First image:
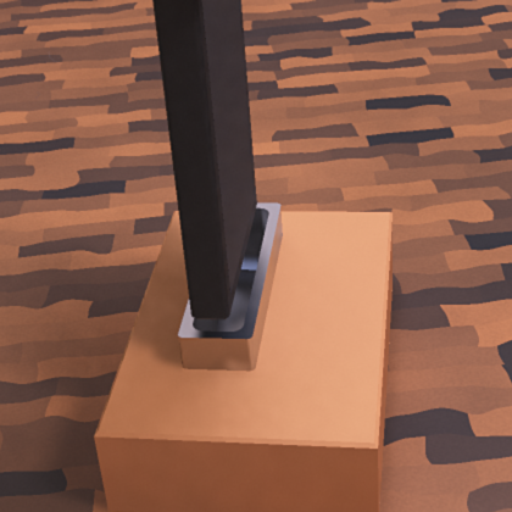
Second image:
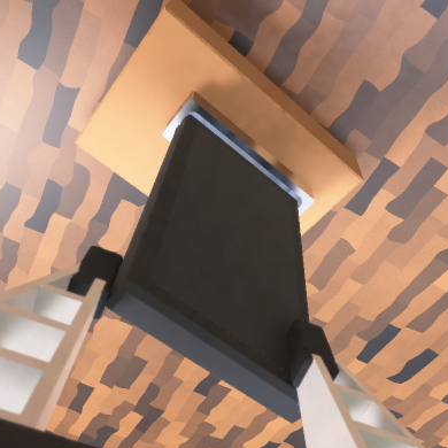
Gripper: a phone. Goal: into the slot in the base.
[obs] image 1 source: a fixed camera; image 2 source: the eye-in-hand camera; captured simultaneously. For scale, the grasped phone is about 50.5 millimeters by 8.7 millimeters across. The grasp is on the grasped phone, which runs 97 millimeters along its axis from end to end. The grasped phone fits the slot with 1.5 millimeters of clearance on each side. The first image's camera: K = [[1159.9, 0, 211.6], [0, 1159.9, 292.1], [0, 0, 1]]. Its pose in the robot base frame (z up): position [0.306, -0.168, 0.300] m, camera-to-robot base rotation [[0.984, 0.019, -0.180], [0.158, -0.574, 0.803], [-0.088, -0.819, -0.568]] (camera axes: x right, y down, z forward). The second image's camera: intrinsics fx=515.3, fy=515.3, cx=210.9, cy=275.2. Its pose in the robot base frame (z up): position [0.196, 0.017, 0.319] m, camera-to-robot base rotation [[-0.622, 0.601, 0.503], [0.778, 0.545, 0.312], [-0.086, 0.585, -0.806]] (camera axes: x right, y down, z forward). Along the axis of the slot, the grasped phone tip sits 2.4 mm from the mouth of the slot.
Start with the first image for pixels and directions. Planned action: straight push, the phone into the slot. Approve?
No. Shift the phone 1 mm to the right and 1 mm away from the viewer. Then push it straight in.
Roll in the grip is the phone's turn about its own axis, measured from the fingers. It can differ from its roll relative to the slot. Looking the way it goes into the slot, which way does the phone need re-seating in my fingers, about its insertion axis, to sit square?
Counterclockwise
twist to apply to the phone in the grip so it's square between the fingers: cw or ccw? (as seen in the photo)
ccw
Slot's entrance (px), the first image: (233, 265)
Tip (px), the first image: (226, 260)
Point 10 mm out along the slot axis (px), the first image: (230, 229)
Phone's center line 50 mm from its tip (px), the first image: (207, 67)
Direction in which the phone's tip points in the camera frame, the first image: [0.09, 0.82, 0.57]
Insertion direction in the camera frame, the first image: [0.09, 0.82, 0.57]
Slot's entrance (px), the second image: (240, 168)
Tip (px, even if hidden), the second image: (238, 166)
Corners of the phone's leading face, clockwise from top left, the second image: (190, 116), (293, 200), (282, 211), (179, 130)
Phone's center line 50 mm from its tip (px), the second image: (230, 241)
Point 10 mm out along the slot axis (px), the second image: (239, 180)
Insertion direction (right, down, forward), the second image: [0.09, -0.59, 0.81]
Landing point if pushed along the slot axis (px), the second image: (238, 163)
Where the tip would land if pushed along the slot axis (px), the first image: (227, 268)
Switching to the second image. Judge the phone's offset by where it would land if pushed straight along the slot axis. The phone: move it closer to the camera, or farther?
Farther
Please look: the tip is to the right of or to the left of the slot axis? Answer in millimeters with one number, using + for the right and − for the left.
-1
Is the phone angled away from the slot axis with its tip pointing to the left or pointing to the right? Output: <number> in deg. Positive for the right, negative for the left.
0
